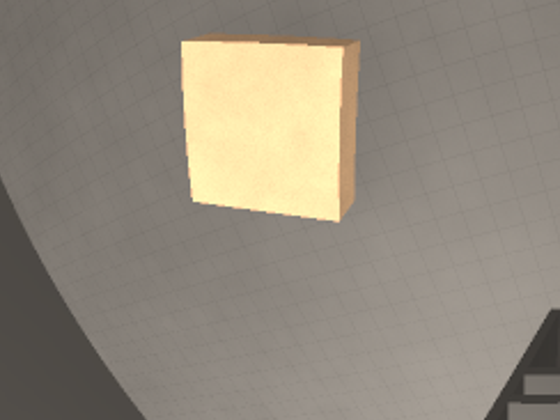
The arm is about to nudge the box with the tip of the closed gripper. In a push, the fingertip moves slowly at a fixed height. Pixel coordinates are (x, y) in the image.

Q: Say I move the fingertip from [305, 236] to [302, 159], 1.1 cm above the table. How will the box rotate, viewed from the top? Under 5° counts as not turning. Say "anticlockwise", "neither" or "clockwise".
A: anticlockwise
